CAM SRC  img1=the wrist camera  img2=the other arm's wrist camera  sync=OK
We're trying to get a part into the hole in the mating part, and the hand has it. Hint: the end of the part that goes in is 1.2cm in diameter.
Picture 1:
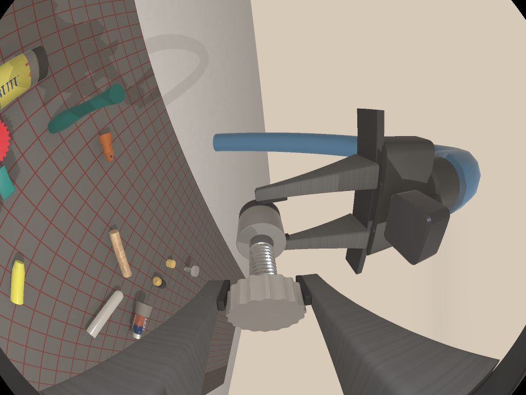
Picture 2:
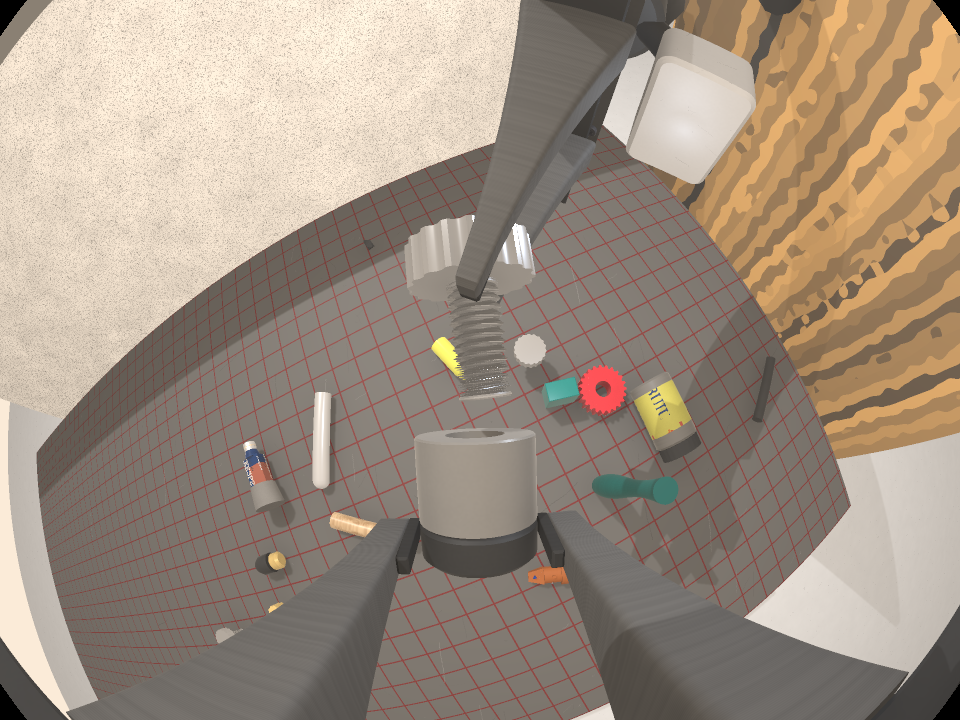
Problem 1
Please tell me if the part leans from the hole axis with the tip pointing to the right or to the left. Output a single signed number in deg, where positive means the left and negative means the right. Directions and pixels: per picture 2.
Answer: -5

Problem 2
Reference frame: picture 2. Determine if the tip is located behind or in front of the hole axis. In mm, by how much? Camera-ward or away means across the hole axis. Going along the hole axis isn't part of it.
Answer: 0 mm

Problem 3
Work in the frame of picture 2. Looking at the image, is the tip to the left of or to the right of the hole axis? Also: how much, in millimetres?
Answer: 3 mm right

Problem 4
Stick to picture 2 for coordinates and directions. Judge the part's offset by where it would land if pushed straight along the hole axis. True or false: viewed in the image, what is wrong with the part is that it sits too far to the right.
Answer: True

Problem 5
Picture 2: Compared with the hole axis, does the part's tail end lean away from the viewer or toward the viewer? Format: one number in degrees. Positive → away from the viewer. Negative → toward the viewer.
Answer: 0

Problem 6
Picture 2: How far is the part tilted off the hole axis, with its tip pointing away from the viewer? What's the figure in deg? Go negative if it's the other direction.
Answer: 0
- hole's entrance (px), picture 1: [261, 244]
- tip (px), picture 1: [261, 250]
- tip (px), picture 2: [485, 398]
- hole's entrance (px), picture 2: [474, 434]
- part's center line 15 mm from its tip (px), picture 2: [477, 330]
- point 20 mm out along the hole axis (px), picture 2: [471, 342]
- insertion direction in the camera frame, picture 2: [0.04, 1.00, -0.09]
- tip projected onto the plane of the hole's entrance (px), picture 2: [487, 433]
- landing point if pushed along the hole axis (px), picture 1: [260, 240]
